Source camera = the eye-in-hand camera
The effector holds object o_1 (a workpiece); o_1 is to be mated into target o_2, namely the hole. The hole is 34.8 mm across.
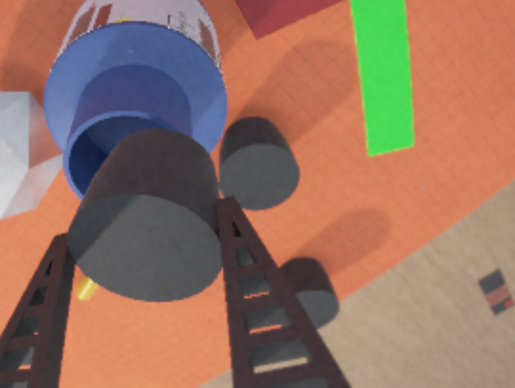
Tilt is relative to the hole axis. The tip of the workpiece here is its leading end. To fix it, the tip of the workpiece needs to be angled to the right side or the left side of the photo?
It needs to be angled to the left side.
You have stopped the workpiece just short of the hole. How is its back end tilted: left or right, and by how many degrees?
Left, 7°
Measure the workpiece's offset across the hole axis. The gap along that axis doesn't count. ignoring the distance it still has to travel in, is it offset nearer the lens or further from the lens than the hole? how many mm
nearer the lens, 7.6 mm
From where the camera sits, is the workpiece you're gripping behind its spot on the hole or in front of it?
In front
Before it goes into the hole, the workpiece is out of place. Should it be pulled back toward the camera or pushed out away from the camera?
Pushed out
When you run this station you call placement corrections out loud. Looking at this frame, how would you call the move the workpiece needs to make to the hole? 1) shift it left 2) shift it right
1
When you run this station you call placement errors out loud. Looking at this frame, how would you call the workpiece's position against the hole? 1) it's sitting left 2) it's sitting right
2
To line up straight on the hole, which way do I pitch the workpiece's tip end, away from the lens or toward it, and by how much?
Away from the lens, 4°
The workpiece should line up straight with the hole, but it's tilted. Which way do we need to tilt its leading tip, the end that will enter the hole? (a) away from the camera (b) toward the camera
a
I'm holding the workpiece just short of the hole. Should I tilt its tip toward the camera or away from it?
Away from the camera.
